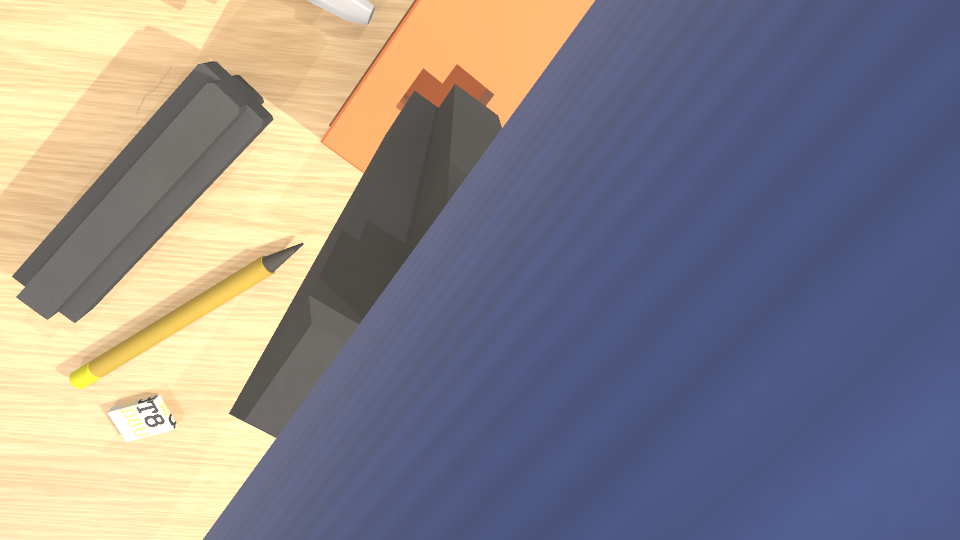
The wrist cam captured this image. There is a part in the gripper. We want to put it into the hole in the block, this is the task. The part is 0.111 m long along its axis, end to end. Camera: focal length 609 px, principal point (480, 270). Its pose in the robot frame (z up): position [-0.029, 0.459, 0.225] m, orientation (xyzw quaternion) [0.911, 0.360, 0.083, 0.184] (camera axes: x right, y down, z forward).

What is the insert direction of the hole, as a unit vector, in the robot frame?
[0.00, 0.00, -1.00]
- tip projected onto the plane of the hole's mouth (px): (449, 121)
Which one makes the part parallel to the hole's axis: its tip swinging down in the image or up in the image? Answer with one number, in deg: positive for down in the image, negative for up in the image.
+1
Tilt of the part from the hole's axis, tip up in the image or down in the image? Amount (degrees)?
up, 1°
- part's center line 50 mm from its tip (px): (438, 206)
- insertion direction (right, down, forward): [-0.02, -0.39, 0.92]
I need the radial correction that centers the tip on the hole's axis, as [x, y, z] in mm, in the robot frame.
[-1.1, 0.3, 0.0]
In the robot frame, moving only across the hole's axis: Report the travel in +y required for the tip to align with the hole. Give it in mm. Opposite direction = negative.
0
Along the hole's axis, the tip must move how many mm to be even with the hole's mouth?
Can't tell exactly from nearly end-on: about 22 to 42 mm. A look from the side would help.
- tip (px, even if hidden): (445, 143)
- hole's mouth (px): (447, 117)
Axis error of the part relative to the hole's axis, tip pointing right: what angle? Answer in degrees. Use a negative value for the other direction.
-1
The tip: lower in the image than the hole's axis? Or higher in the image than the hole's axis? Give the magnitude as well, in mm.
lower, 1 mm
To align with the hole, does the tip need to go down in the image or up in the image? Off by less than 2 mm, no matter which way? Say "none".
none
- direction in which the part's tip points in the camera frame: [-0.03, -0.40, 0.91]
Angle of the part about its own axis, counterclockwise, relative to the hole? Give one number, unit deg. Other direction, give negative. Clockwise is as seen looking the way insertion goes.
+2
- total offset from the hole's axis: 1 mm
